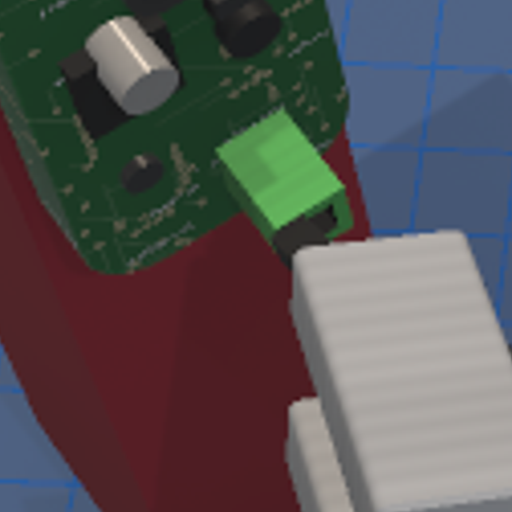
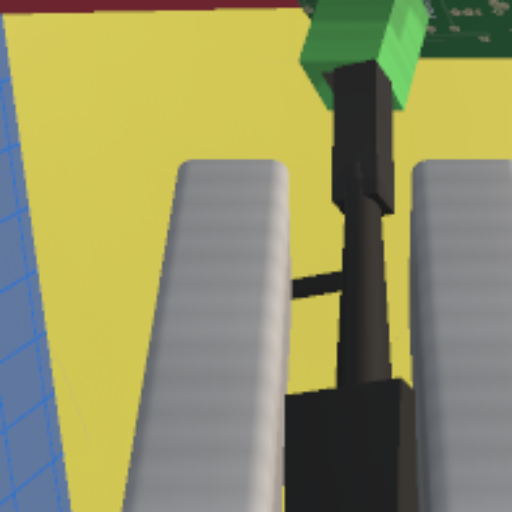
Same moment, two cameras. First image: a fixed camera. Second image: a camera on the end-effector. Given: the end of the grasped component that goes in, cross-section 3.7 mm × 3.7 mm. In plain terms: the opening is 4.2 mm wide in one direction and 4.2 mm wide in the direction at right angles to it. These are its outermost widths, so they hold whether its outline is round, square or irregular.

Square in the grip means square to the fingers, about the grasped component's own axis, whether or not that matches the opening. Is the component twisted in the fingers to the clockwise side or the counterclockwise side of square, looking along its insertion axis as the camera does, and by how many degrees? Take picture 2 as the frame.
the counterclockwise side, 22.4 degrees
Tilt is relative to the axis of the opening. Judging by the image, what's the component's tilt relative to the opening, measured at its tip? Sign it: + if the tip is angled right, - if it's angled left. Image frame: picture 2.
-13.9°
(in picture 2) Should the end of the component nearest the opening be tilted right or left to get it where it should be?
right
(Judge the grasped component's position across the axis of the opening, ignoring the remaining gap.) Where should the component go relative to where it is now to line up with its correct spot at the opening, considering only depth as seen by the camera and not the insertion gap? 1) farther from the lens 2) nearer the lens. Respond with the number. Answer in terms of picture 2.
1
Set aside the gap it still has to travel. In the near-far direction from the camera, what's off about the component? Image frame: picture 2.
It's too near the camera.
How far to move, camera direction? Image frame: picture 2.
3.4 mm away from the camera.
